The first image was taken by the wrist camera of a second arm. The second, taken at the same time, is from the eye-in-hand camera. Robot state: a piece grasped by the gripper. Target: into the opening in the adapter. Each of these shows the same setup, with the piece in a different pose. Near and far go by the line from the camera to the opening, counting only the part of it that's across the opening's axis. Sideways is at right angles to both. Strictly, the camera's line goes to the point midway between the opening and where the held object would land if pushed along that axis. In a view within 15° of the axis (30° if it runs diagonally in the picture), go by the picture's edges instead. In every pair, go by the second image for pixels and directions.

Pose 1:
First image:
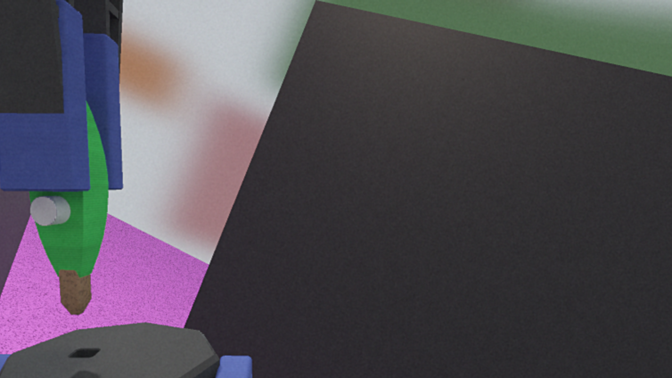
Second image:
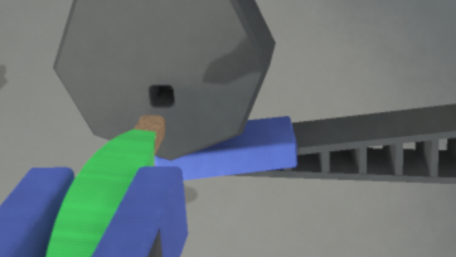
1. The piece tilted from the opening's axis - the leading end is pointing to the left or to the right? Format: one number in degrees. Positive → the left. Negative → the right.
0

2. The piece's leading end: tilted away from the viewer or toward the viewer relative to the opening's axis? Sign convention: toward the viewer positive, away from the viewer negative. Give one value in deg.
0

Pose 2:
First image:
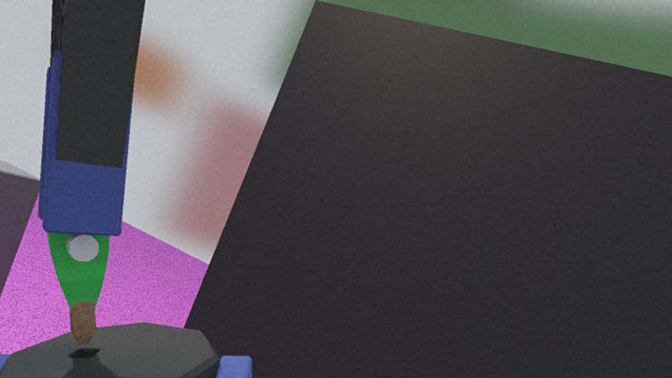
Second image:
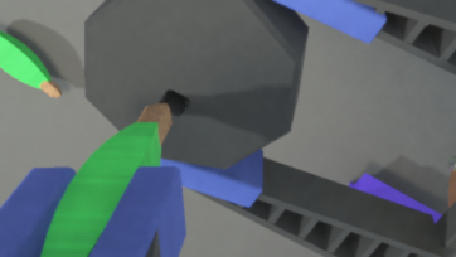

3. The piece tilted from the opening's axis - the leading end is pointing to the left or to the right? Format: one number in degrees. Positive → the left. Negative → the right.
0

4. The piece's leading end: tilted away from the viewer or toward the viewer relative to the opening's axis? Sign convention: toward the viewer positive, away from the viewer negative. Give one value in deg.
0

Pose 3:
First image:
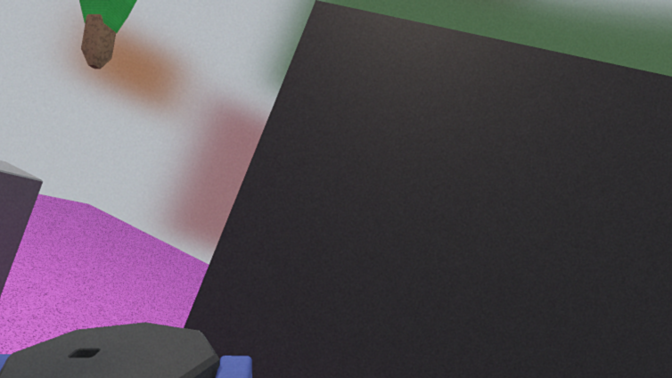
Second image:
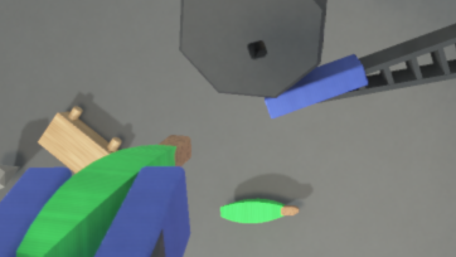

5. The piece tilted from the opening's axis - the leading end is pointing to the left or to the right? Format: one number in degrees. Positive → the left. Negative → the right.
-12

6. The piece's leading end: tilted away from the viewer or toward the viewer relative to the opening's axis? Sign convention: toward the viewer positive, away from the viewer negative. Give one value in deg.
-1

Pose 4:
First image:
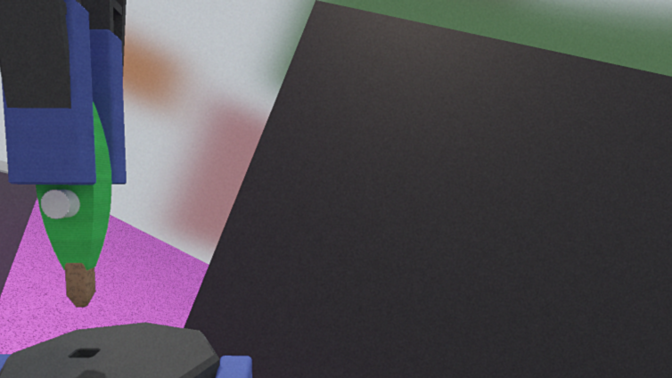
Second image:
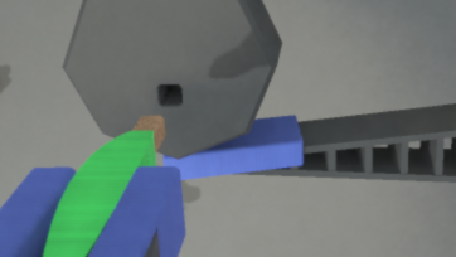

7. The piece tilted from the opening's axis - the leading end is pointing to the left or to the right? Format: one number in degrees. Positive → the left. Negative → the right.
0

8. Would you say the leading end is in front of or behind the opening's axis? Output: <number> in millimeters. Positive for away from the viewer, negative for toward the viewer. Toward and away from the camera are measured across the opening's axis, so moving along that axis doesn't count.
0.0

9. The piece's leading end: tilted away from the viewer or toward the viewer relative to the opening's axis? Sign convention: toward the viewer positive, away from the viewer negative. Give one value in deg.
0

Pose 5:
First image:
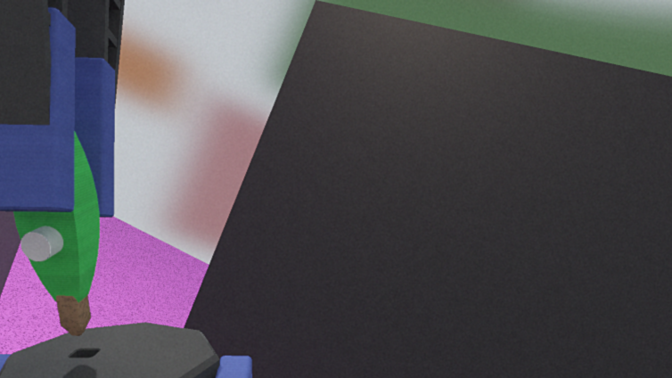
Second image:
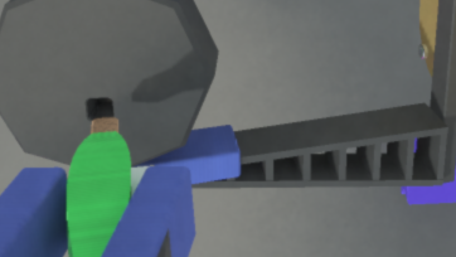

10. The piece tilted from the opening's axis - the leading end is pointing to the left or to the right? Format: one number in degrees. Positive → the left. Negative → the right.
10
